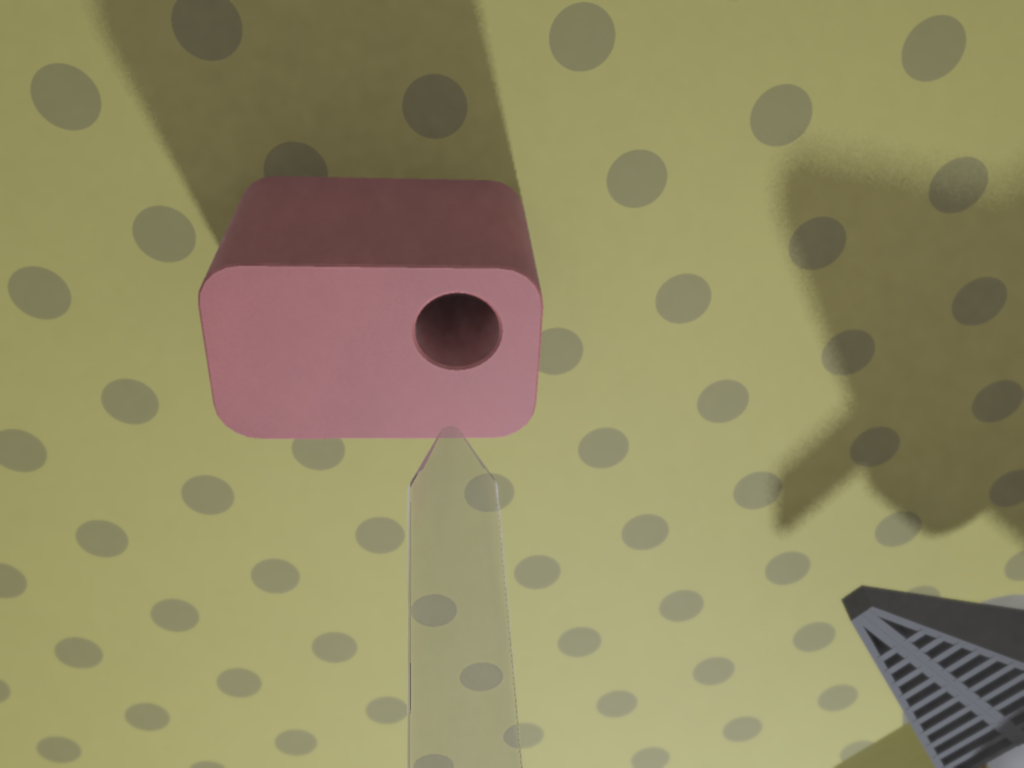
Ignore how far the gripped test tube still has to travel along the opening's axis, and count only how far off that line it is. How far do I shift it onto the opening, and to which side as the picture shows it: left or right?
2 mm to the right
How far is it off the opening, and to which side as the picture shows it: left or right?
2 mm to the left
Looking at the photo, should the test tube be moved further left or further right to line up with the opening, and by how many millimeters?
Further right, 2 mm
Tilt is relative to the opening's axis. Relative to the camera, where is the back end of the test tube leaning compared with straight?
Away from the camera
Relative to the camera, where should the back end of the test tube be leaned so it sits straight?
Toward the camera
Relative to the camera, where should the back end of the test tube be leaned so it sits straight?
Toward the camera
